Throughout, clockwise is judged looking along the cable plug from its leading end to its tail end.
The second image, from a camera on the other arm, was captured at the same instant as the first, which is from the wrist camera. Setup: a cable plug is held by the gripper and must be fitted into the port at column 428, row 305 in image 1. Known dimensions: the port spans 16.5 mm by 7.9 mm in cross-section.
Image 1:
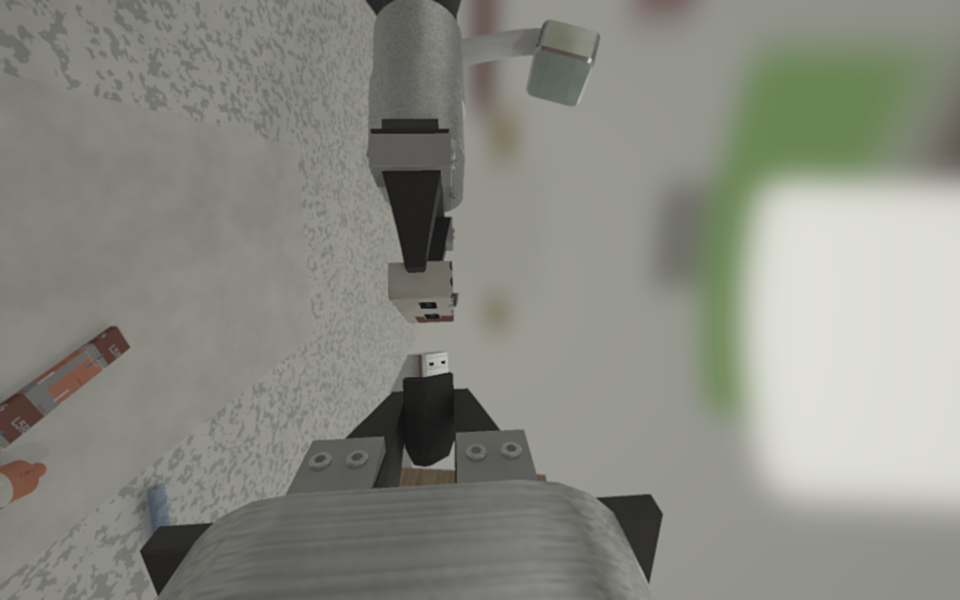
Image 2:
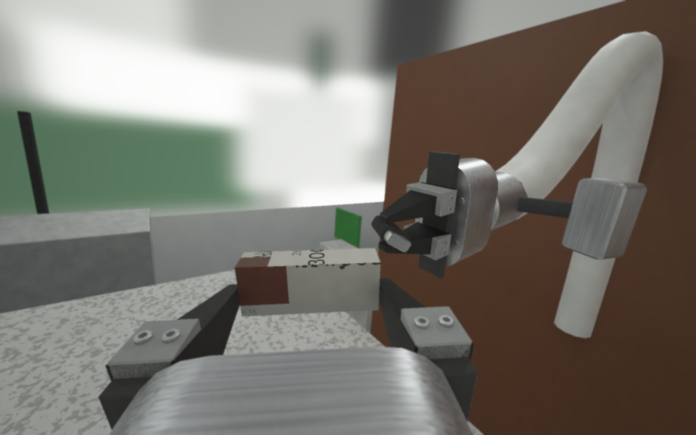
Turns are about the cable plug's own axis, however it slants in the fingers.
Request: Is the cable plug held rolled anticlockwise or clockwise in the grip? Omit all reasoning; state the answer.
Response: clockwise
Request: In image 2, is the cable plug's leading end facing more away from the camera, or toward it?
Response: toward
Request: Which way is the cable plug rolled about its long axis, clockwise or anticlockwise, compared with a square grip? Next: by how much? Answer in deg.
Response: clockwise, 32°
